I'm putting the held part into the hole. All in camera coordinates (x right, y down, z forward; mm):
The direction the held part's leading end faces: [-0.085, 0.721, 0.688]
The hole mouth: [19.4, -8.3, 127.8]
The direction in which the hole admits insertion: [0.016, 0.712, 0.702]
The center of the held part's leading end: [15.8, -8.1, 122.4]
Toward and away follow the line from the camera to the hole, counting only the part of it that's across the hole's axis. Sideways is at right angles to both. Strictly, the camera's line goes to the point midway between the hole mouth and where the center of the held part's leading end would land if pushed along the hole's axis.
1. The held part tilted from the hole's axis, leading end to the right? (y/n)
no
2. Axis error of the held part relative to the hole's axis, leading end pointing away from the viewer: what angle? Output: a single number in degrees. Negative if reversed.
-2
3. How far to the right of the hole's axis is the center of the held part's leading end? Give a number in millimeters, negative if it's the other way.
-2.7
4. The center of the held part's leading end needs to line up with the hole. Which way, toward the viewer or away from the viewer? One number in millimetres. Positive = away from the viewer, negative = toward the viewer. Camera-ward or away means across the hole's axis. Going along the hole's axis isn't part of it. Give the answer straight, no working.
4.6
